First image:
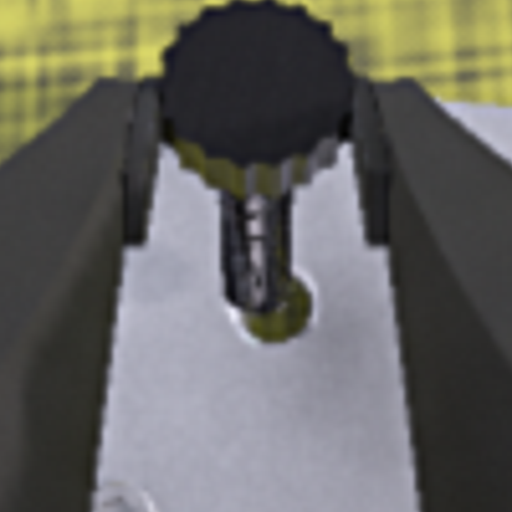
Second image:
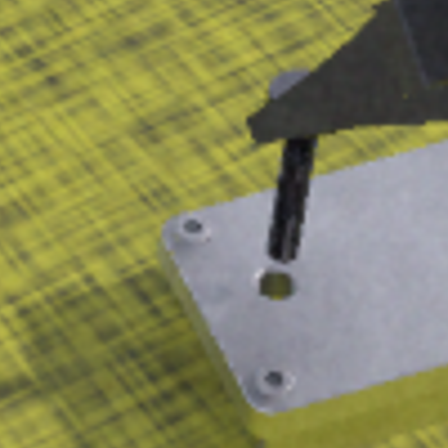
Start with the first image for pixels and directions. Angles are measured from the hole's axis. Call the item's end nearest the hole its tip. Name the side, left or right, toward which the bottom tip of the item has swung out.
left
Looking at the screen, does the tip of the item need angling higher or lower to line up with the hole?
Higher
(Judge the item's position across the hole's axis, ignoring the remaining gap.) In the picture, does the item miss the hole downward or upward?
It misses downward in the picture.
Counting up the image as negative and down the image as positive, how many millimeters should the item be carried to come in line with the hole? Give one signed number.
-1 mm
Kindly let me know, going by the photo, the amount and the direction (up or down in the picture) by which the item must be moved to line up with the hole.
Up, 1 mm
